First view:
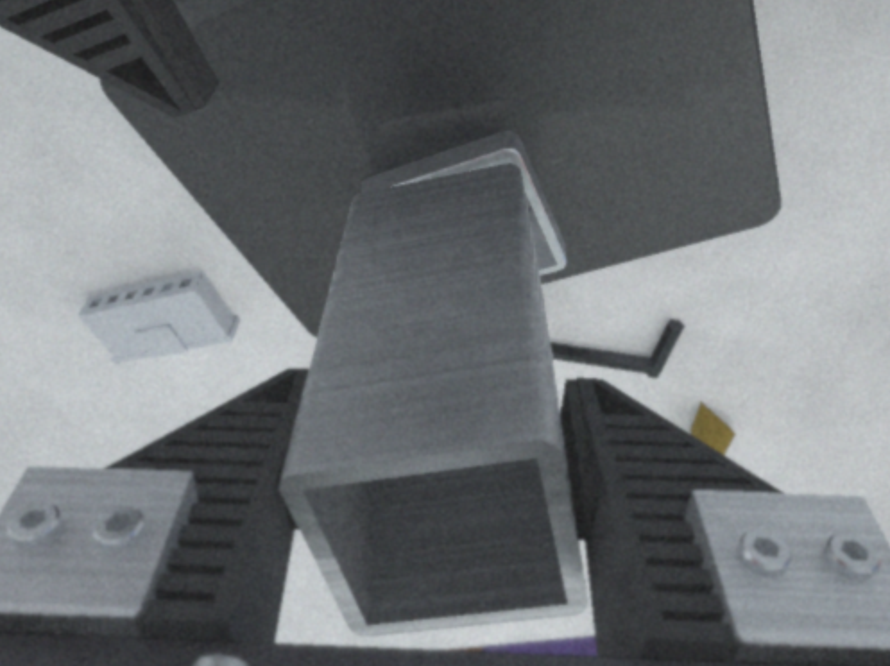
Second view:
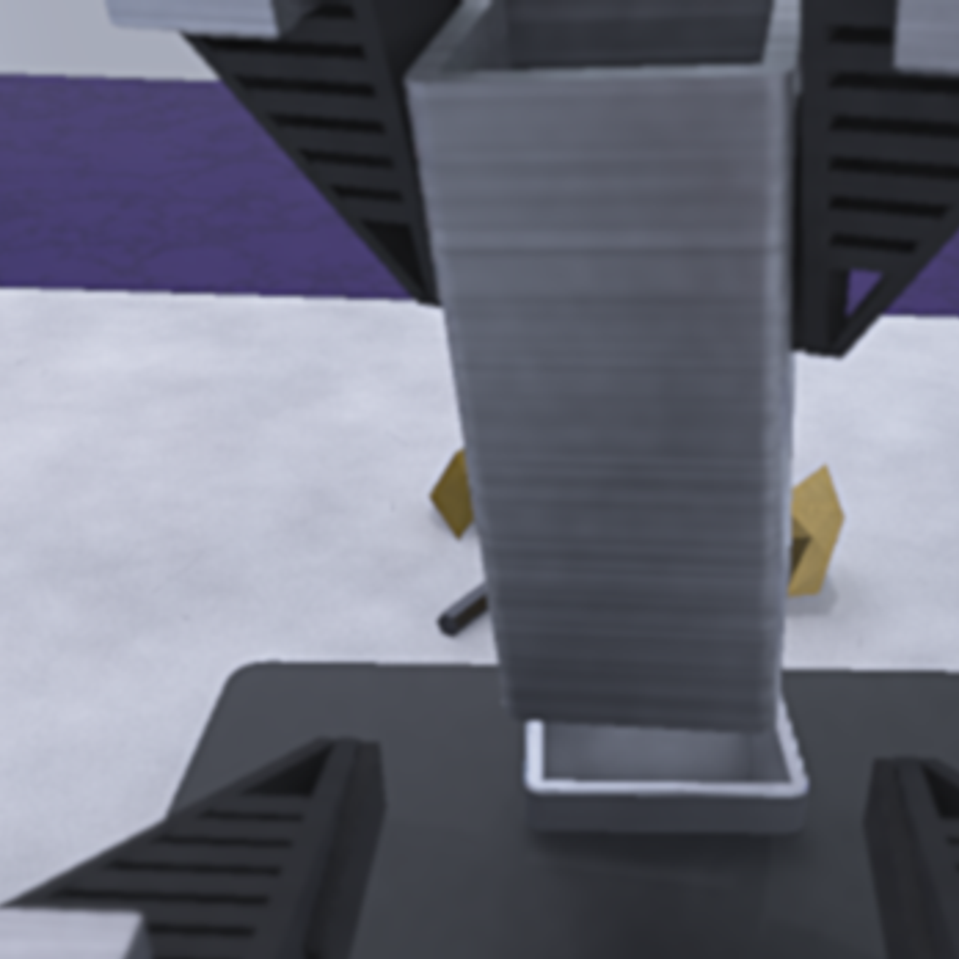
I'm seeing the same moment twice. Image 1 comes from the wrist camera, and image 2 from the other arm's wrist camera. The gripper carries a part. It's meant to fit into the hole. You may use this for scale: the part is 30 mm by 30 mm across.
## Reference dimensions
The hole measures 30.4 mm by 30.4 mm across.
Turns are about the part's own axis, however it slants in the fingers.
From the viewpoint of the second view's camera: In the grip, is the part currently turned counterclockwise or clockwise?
Counterclockwise
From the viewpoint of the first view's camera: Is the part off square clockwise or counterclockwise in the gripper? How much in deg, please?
Counterclockwise, 14°
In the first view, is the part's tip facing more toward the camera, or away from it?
Away
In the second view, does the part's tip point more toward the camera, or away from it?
Away
